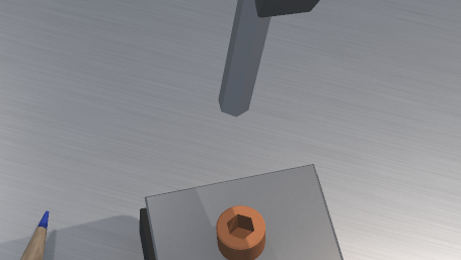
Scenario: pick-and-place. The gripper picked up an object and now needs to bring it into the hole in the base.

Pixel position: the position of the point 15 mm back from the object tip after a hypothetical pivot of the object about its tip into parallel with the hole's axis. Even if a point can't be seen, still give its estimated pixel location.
(230, 55)
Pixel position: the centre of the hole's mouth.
(240, 226)
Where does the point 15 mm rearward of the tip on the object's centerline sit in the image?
(245, 48)
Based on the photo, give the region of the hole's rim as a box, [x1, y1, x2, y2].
[227, 214, 254, 238]
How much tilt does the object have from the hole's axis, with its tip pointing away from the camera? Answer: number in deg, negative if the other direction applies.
-6.8
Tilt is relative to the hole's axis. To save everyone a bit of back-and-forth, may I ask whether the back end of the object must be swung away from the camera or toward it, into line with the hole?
Toward
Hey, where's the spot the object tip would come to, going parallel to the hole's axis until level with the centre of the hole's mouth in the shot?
(238, 229)
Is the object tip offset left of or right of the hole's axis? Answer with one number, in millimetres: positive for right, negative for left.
-0.4
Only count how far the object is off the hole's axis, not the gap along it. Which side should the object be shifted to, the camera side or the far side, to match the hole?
The far side, 0.8 mm.
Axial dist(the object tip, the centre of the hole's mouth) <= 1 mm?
No
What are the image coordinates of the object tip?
(233, 106)
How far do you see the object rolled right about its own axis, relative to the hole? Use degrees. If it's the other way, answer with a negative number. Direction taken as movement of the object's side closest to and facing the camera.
-1.4
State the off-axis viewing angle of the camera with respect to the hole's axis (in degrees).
26.4
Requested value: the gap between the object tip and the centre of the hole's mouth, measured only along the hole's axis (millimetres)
51.5
